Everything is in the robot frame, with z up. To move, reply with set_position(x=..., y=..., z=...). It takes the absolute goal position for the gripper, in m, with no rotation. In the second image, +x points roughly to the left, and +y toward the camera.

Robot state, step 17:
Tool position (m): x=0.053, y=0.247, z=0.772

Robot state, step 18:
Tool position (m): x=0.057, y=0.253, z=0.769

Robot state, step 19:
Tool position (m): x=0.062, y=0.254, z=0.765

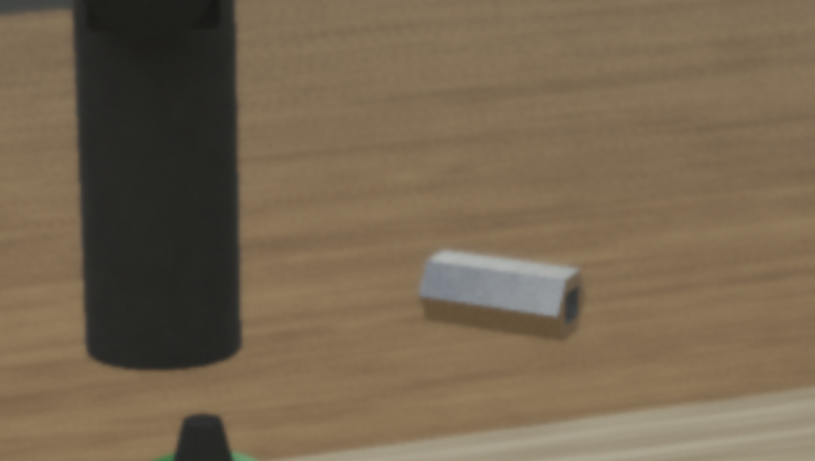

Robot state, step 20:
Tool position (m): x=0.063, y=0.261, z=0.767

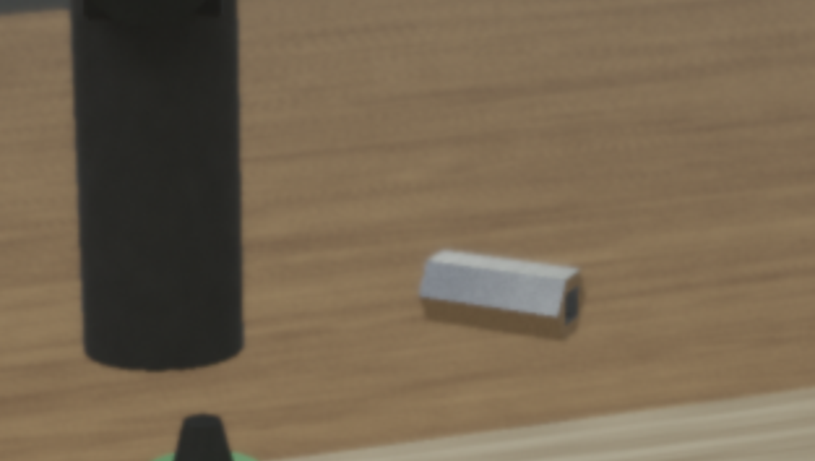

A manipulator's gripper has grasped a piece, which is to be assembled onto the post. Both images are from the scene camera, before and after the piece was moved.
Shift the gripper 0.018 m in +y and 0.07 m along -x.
set_position(x=-0.007, y=0.279, z=0.767)

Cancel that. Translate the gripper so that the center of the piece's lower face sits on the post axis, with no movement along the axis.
set_position(x=0.061, y=0.269, z=0.767)

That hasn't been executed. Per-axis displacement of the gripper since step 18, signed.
x=0.006, y=0.008, z=-0.002
